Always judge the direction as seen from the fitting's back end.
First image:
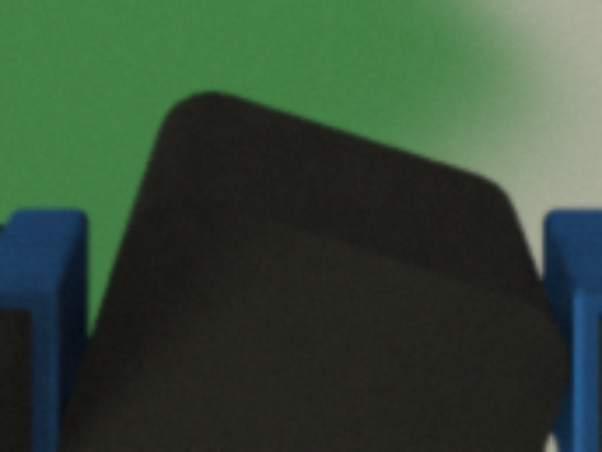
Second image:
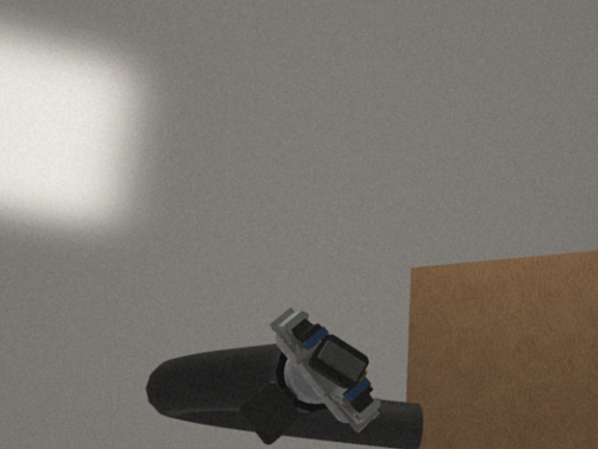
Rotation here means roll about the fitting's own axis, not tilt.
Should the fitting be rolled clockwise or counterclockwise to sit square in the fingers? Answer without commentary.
Counterclockwise
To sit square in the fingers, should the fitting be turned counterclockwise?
Yes
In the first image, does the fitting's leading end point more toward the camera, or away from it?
Away
